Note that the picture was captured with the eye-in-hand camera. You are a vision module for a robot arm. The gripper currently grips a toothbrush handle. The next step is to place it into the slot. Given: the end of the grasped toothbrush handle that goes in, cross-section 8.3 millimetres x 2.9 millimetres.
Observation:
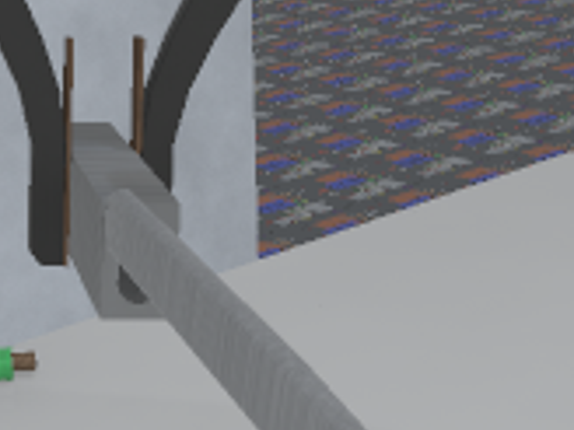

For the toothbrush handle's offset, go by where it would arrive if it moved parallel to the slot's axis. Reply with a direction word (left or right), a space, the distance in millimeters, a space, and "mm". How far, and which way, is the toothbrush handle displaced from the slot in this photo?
left 4 mm
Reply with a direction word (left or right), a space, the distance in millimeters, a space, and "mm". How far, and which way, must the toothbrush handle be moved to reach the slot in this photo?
right 4 mm
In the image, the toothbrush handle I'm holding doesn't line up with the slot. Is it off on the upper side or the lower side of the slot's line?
upper
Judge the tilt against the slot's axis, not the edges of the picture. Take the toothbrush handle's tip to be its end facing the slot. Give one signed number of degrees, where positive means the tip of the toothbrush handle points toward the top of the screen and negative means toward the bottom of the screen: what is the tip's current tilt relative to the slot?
2
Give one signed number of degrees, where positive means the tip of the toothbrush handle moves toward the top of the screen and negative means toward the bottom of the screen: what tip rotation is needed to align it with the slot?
-2
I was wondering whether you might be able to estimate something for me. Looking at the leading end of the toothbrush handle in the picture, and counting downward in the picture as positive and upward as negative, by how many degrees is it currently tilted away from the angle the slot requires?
-2°
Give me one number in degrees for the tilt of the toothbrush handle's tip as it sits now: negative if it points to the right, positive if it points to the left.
+5°
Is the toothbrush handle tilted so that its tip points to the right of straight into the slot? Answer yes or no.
no
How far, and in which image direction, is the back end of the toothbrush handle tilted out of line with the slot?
5° to the right
